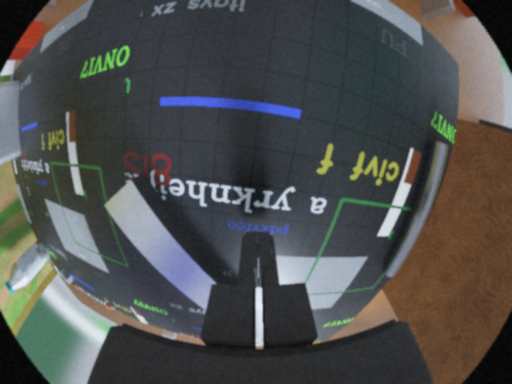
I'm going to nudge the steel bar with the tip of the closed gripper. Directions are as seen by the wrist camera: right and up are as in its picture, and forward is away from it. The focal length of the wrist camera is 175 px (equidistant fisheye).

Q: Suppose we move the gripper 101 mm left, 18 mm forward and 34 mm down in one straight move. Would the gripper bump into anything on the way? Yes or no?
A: Yes
